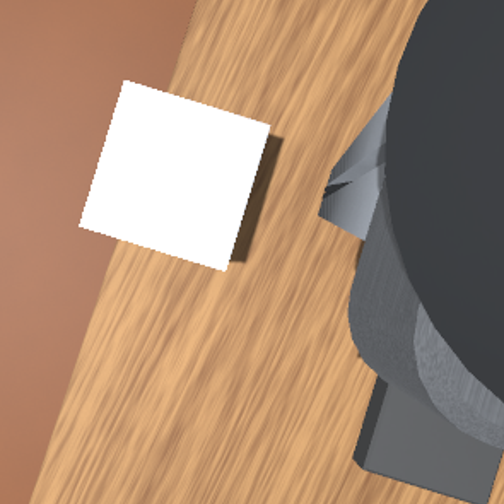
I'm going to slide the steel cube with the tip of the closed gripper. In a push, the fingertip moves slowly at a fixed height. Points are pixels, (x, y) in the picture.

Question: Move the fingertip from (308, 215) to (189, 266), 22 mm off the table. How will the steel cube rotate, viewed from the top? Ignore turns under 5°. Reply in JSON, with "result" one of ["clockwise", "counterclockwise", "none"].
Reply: {"result": "clockwise"}
